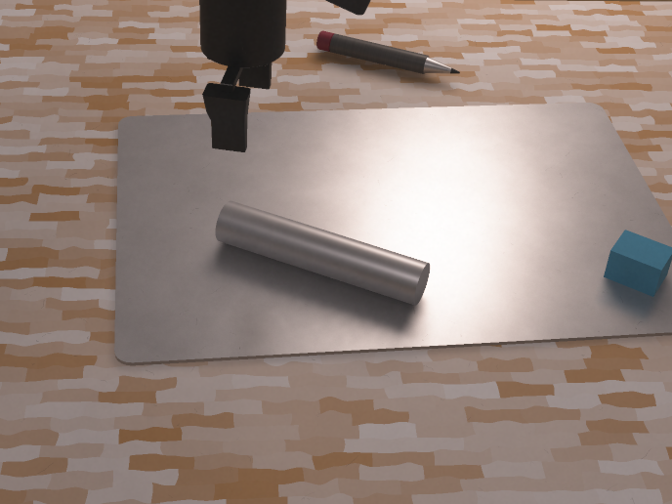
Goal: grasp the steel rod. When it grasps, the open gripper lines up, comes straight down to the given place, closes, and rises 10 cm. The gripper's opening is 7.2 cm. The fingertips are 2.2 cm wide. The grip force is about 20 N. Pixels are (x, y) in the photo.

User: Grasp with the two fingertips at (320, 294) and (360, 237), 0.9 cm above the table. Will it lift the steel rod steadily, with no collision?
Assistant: Yes.
